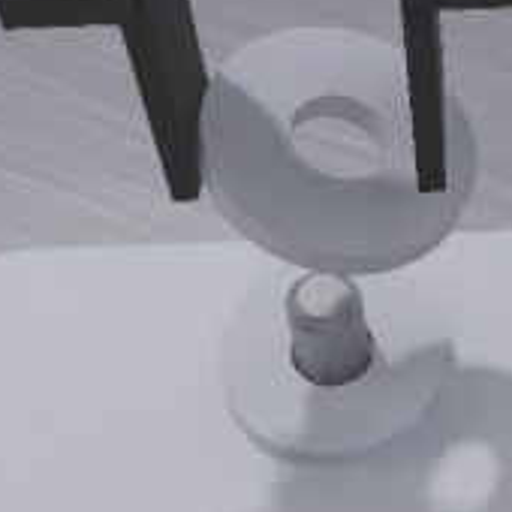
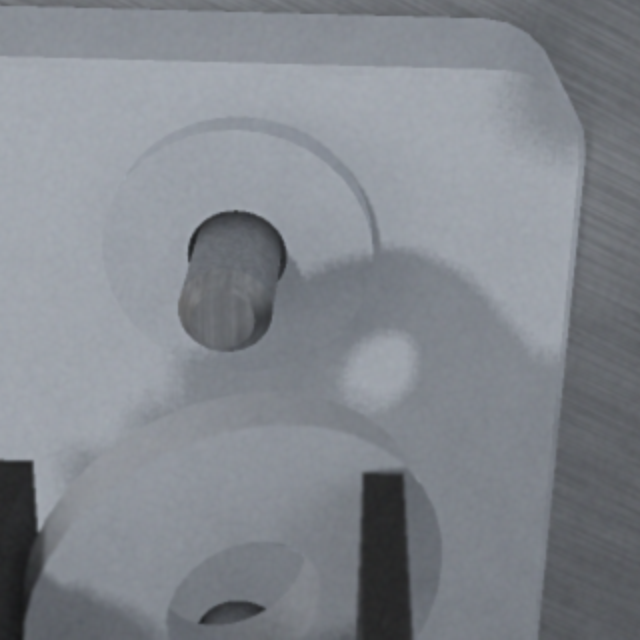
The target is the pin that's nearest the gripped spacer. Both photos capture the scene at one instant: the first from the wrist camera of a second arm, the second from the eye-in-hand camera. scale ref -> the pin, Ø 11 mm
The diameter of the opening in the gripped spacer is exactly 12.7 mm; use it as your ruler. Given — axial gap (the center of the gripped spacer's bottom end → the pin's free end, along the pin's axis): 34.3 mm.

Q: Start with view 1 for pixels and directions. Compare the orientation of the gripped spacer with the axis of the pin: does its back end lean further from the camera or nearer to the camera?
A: Nearer
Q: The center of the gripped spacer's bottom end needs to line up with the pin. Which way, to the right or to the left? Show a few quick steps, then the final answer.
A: Leading end at [333, 158], pin at [322, 295]
Gap along the axis ≈ 34.3 mm
Pushed straight on, it lands at [357, 306]
Its miss has a component of 32.5 px to the right
Scale that way ≈ 7.11 px/mm
Offset = 32.5 / 7.11 = 4.6 mm
So: Left
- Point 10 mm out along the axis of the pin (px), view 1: [314, 255]
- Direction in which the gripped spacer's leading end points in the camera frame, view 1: [-0.24, 0.55, 0.80]
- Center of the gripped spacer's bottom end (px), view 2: [233, 564]
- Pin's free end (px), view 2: [223, 319]
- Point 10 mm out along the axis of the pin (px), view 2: [211, 372]
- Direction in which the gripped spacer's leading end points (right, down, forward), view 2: [-0.29, -0.31, 0.91]
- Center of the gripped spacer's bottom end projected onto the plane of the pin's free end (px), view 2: [266, 336]
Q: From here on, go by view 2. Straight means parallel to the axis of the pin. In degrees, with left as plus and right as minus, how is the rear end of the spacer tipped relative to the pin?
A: -18°
